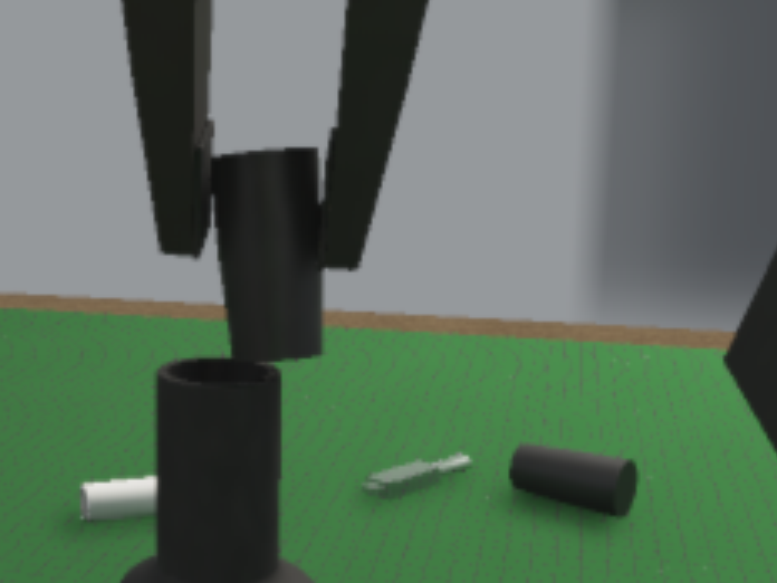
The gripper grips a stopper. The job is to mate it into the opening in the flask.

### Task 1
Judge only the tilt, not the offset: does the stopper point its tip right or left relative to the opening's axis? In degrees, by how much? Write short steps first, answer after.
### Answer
Tip at (277, 356)
30 mm back along its center line: (266, 208)
If it were straight, that would be at (278, 208)
The difference has a component of 11.8 px left
At about 5.08 px/mm, that's 11.8 / 5.08 = 2.3 mm
Its tail end leans asin(2.3 / 30) = 4° that way, so its tip points right
Answer: 4° right
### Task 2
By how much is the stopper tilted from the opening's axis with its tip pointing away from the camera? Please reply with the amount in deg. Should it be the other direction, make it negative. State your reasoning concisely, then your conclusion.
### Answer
If it were straight, the stopper would be seen about 77° from end-on
It's seen about 84° from end-on
Its tail end leans 84 - 77 = 7° away from the camera, so its tip points toward the camera
Answer: -7
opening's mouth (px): (217, 370)
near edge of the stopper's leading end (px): (277, 361)
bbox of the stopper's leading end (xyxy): [232, 351, 322, 362]
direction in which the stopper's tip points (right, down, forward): [0.08, 1.00, 0.05]
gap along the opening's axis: 4.3 mm
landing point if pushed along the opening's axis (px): (277, 377)
